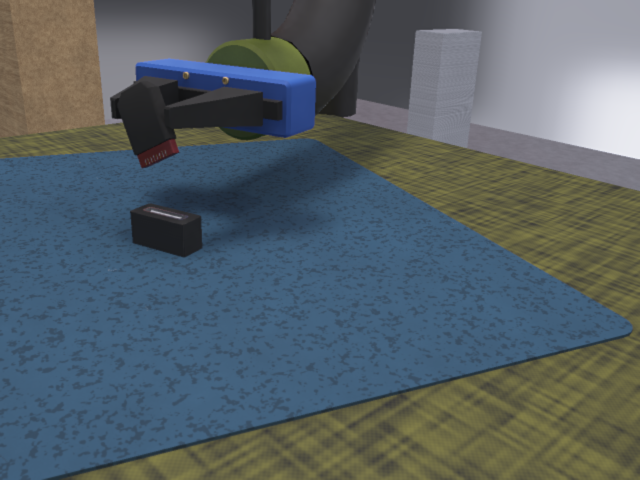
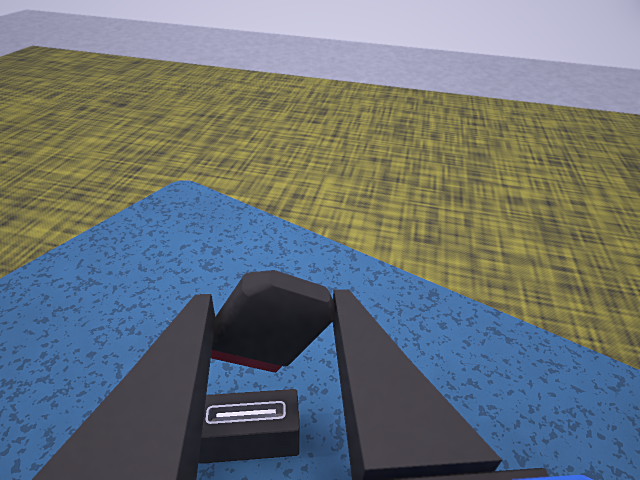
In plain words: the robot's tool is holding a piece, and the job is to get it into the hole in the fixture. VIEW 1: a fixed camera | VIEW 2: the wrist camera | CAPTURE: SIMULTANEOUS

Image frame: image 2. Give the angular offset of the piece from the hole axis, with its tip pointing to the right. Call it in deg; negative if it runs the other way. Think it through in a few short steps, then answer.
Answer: Tip at (239, 358)
30 mm back along its center line: (275, 315)
If it were straight, that would be at (232, 303)
The difference has a component of 40.5 px to the right
At about 3.09 px/mm, that's 40.5 / 3.09 = 13.1 mm
Its top leans asin(13.1 / 30) = 26° that way, so its tip points to the left
So: -26
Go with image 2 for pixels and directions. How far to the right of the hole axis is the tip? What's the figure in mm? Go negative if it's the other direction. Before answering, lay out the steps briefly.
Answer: Tip at (239, 358), hole at (246, 412)
Gap along the axis ≈ 35.1 mm
Pushed straight in, it lands at (246, 408)
Its miss has a component of 0.8 px to the right
Scale that way ≈ 2.44 px/mm
Offset = 0.8 / 2.44 = 0.3 mm
So: 0.3
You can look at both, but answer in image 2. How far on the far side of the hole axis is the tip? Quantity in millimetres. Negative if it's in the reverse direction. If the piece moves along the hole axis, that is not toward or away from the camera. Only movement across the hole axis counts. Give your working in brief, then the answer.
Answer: Image 2: tip at (239, 358), hole at (246, 412)
Image 1: tip at (160, 160), hole at (165, 213)
Let g be the gap along the axis, d the offset away from image 2's camera, and s the offset to the right in image 2
s ≈ 0.3 mm
In image 2 it looks 18.8 mm out along the axis: 0.49 g + 0.87 d = 18.8
In image 1 it looks 32.5 mm out along the axis: 0.94 g - 0.29 d + 0.19 s = 32.5
Solving: g = 35.1 mm, d = 1.8 mm
So: 1.8
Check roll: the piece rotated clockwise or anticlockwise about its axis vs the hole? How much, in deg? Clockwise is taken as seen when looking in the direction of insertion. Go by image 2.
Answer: 1° clockwise
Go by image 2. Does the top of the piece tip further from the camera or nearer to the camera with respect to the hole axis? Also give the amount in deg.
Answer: 11° nearer
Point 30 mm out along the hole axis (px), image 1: (162, 167)
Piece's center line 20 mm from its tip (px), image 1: (149, 129)
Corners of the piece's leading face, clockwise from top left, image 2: (200, 342), (277, 360), (277, 373), (198, 356)
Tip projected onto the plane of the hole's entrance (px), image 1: (163, 213)
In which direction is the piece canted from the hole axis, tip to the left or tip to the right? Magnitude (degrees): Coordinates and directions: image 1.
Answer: 16° right
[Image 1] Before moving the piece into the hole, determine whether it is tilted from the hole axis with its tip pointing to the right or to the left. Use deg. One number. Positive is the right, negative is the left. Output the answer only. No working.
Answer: 16
